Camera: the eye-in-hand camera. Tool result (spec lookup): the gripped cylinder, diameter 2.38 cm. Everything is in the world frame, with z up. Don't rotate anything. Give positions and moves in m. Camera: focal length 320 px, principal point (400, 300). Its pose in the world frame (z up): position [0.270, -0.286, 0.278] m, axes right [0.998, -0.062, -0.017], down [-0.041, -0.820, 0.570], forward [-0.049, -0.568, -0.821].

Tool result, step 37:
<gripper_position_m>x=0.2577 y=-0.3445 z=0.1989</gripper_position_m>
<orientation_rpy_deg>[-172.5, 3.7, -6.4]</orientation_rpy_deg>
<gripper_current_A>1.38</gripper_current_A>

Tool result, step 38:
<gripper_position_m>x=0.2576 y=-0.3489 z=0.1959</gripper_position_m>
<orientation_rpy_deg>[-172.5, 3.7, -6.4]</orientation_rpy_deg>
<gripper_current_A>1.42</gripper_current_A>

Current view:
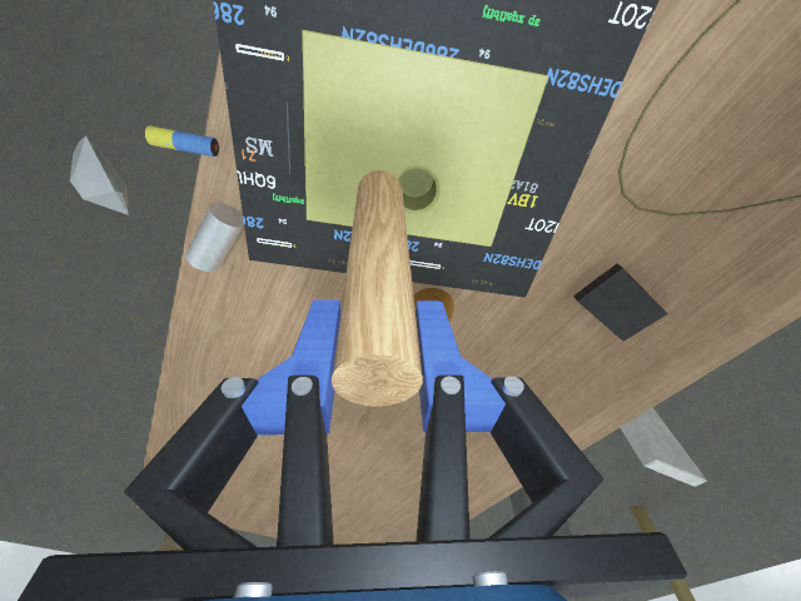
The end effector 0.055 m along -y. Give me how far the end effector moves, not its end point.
x=0.0000 y=-0.0550 z=0.0000

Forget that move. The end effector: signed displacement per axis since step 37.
x=-0.0001 y=-0.0044 z=-0.0030

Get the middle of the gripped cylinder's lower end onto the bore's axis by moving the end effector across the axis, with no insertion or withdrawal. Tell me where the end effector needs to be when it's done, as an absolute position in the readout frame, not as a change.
x=0.2768 y=-0.3539 z=0.1959
